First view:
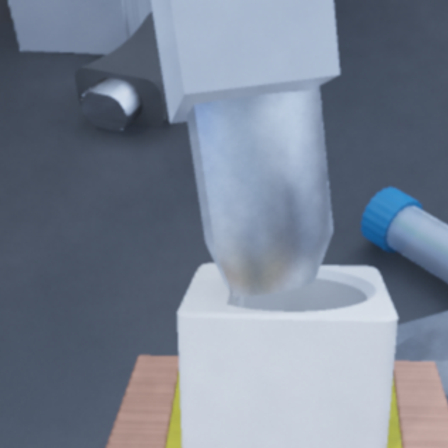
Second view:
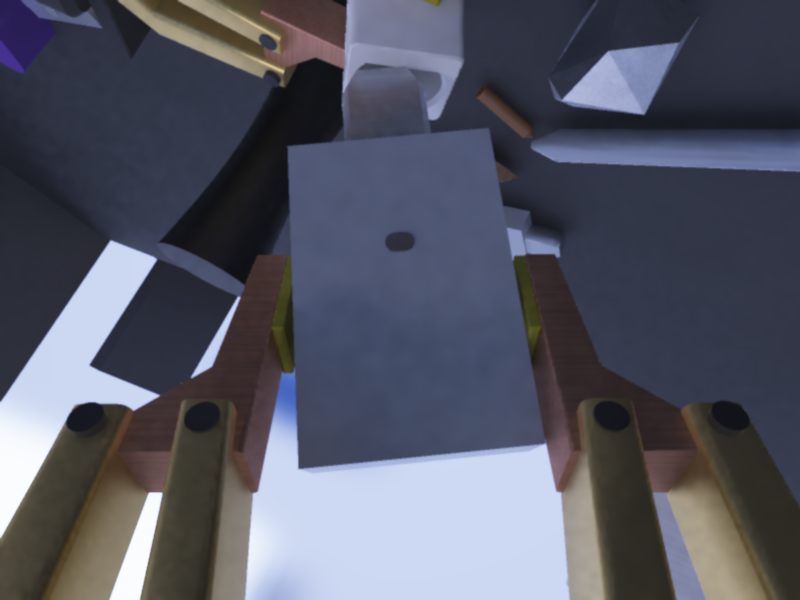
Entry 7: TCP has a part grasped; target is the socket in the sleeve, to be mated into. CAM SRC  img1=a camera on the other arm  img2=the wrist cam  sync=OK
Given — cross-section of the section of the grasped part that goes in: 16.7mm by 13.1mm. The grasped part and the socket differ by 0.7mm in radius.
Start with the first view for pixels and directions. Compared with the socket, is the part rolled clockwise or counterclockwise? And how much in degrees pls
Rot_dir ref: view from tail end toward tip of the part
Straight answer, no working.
Counterclockwise, 10.6°

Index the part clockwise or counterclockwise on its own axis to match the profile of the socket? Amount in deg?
Clockwise, 10.6°

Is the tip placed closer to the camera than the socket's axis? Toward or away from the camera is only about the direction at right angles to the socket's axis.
Yes

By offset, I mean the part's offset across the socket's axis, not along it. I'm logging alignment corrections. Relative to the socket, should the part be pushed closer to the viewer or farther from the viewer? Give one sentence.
It should be pushed farther from the viewer.

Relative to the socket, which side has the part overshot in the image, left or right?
Left

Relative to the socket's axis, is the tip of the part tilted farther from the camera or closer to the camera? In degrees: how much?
Closer, 5.7°
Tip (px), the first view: (260, 286)
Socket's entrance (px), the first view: (287, 287)
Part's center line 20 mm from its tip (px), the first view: (234, 86)
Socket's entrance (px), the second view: (398, 86)
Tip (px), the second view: (381, 80)
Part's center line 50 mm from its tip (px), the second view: (406, 312)
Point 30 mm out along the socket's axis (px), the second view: (395, 221)
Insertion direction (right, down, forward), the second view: [0.02, -0.98, 0.22]
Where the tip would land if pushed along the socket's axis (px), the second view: (381, 75)
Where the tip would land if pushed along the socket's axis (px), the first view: (260, 295)

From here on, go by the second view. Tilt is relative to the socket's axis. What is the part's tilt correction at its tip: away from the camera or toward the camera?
The tip needs 7.3° toward the camera.

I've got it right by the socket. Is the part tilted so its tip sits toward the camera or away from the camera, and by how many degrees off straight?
Tip away from the camera, 7.3°
